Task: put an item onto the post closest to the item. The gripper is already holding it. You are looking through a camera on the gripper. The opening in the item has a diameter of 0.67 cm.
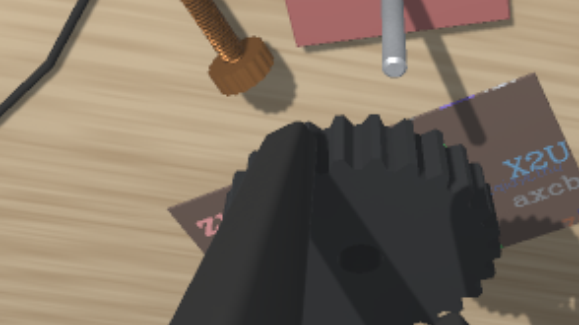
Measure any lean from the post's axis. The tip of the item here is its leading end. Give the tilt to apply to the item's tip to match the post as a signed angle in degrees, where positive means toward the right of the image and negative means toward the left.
+2°
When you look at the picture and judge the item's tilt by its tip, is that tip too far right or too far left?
The tip is too far left.
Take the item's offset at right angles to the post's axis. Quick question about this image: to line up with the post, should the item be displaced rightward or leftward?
It should be displaced rightward.
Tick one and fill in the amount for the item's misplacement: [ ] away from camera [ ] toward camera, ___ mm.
Toward camera, 4.5 mm
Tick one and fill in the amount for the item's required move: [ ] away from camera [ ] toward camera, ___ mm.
Away from camera, 4.5 mm
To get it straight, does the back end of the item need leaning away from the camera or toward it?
Toward the camera
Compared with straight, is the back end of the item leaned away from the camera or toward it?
Away from the camera
